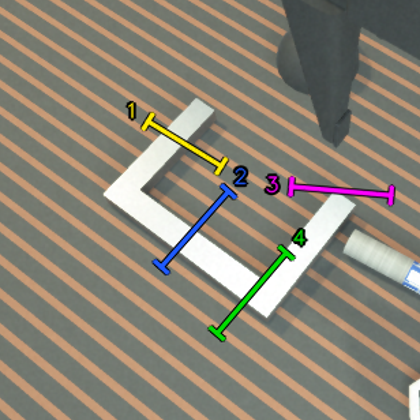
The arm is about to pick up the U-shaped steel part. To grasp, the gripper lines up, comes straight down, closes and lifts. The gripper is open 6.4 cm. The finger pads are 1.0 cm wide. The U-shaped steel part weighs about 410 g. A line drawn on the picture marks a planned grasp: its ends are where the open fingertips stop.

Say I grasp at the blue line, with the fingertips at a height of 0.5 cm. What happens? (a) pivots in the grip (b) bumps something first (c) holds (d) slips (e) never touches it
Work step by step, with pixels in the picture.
Open fingertips: (161, 267) and (228, 191)
Way in: clear.
The fingers overlap it by 0.7 cm from their tips.
Width at the pads: 1.5 cm
Once gripped, the pads press on it head-on.
Weight: about 410 g
Center of mass: (216, 218), 2.6 cm horizontally from the middle of where it's gripped
The pads can hold that.
Answer: c
